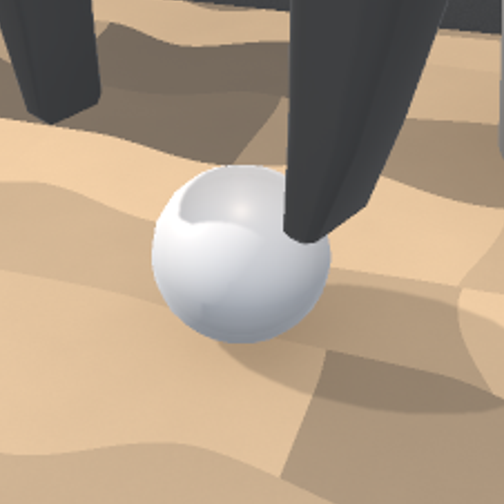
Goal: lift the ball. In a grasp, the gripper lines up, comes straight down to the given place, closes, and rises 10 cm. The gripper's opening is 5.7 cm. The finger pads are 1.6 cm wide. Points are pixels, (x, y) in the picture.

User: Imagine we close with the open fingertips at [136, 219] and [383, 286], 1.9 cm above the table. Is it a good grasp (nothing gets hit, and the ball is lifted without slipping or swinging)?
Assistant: Yes.
